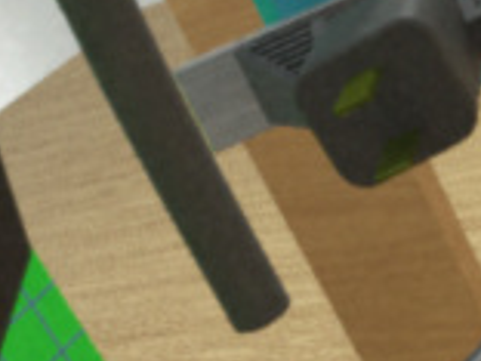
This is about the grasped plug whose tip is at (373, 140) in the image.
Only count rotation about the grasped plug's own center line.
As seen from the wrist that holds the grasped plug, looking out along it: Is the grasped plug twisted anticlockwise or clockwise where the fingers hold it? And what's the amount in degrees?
6° clockwise
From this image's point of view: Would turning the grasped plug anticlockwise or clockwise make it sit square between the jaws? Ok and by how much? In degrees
6° clockwise
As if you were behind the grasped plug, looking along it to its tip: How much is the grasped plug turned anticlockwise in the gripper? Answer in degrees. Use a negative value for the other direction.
-6
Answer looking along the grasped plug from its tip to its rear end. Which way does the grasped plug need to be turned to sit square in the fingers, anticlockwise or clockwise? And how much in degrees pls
6° clockwise
